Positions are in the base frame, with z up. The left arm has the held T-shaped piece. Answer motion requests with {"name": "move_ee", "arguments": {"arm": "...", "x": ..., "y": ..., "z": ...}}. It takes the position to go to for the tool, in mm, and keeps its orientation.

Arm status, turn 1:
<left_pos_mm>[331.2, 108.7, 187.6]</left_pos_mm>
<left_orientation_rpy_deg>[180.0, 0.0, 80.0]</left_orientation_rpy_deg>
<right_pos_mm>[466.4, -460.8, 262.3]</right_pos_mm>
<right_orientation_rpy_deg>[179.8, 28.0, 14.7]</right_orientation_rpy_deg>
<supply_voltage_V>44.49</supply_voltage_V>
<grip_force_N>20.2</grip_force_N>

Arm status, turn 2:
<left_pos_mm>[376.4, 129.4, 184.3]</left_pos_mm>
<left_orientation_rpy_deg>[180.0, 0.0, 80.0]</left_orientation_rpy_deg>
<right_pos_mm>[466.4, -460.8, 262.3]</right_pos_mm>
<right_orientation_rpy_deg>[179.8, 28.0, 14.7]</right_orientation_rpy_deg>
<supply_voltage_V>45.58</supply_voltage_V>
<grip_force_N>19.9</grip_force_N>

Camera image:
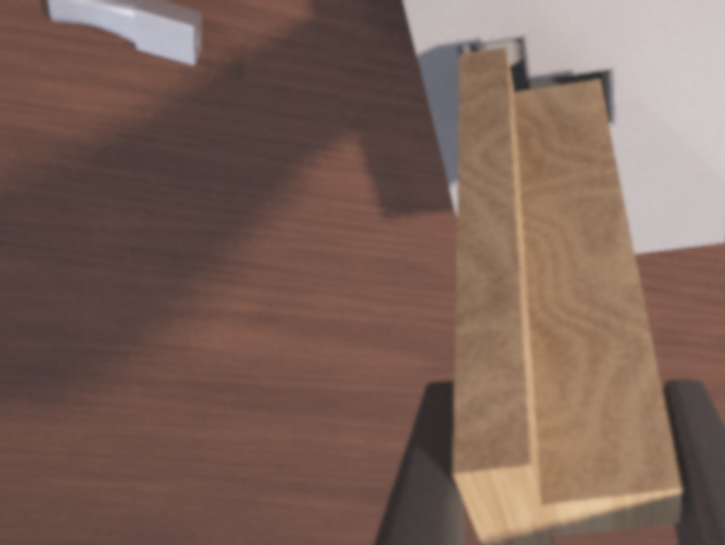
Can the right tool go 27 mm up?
{"name": "move_ee", "arguments": {"arm": "right", "x": 466.4, "y": -460.8, "z": 289.3}}

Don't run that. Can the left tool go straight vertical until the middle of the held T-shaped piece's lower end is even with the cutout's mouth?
{"name": "move_ee", "arguments": {"arm": "left", "x": 376.4, "y": 129.4, "z": 172.8}}
